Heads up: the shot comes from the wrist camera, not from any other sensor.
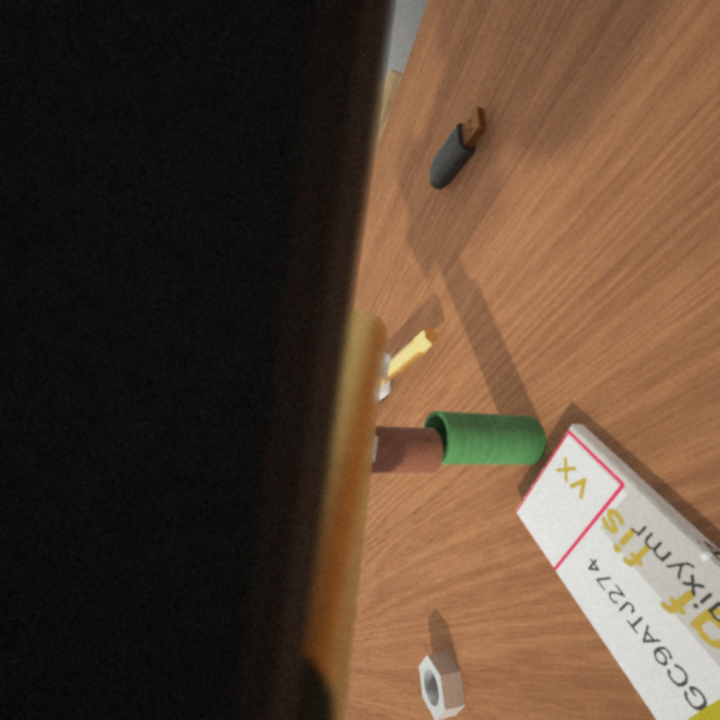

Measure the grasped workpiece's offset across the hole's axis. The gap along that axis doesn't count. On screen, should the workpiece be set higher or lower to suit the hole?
higher
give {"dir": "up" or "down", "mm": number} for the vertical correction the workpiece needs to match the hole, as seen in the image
{"dir": "up", "mm": 4}
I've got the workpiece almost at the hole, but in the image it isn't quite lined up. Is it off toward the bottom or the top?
bottom
